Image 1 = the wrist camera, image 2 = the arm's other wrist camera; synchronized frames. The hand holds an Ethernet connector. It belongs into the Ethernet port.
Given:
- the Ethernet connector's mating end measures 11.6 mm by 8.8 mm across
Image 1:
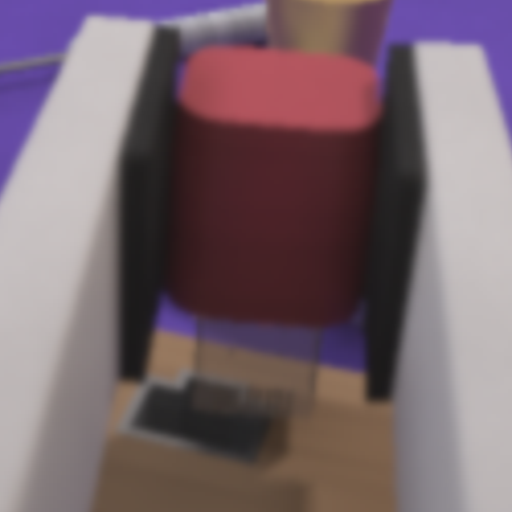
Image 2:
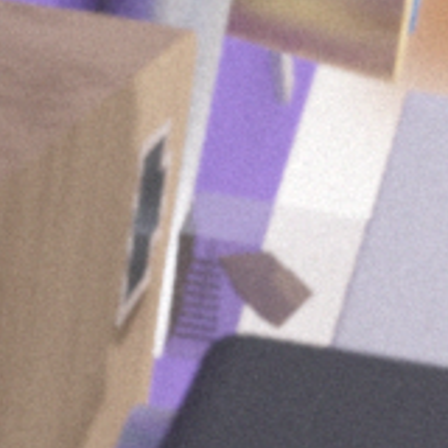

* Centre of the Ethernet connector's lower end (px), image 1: [253, 394]
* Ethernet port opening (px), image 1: [197, 418]
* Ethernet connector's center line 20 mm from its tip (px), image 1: [267, 237]
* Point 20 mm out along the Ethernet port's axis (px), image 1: [206, 265]
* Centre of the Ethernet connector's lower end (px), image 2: [180, 272]
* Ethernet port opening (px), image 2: [144, 217]
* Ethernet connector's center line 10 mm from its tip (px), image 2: [302, 292]
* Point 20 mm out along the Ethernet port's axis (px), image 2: [395, 258]
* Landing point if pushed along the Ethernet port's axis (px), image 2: [144, 266]
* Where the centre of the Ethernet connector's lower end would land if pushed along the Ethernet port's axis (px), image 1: [251, 415]
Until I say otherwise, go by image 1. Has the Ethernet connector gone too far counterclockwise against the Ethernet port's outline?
Yes
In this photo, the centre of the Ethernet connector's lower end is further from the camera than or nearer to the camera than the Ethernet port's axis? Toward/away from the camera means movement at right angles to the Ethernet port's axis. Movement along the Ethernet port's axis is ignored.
Further
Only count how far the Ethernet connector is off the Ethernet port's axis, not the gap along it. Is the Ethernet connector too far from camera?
Yes
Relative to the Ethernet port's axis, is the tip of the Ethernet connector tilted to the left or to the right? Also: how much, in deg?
0.1 degrees left
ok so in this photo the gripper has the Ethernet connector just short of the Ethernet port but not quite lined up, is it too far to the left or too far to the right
too far to the right
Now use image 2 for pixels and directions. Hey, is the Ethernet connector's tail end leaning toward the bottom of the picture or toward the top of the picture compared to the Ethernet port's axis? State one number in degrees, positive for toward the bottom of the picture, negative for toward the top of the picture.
0.2
